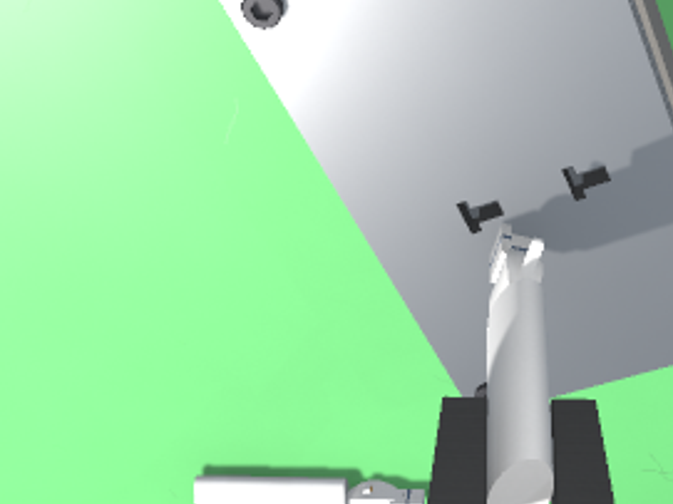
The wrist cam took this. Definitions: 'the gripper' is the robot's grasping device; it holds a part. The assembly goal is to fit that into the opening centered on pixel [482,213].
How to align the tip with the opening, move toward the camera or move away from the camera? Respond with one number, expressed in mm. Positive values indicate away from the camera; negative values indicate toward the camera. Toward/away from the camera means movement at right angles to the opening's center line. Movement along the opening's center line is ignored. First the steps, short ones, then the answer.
Tip at (514, 241), opening at (482, 213)
Gap along the axis ≈ 0.2 mm
Pushed straight in, it lands at (514, 240)
Its miss has a component of 26.1 px away from the camera
Scale that way ≈ 4.75 px/mm
Offset = 26.1 / 4.75 = 5.5 mm
Answer: -5.5
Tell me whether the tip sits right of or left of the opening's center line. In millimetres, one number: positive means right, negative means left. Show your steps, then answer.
Tip at (514, 241), opening at (482, 213)
Gap along the axis ≈ 0.2 mm
Pushed straight in, it lands at (514, 240)
Its miss has a component of 33.3 px right
Scale that way ≈ 5.9 px/mm
Offset = 33.3 / 5.9 = 5.6 mm
Answer: 5.6
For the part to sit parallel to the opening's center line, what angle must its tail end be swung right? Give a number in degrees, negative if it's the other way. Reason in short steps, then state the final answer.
Tip at (514, 241)
50 mm back along its center line: (518, 456)
If it were straight, that would be at (510, 461)
The difference has a component of 8.4 px right
At about 7.14 px/mm, that's 8.4 / 7.14 = 1.2 mm
Its tail end leans asin(1.2 / 50) = 1° that way, so its tip points left
Answer: -1
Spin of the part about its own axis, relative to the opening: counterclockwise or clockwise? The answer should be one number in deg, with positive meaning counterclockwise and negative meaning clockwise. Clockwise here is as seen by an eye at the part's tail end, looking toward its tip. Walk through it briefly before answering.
Across its tip, its midline runs from (496, 237) to (532, 246)
Matched to the opening, that would run from (496, 247) to (532, 235)
So it's rolled about 39° clockwise
Answer: -39
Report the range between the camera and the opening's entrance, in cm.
19.6 cm
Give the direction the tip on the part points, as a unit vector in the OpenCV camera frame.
[0.00, -0.69, 0.72]
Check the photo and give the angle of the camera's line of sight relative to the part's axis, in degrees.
37°
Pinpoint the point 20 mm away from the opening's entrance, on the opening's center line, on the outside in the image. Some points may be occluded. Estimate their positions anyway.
(478, 290)
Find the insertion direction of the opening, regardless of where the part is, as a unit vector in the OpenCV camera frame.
[0.03, -0.70, 0.71]
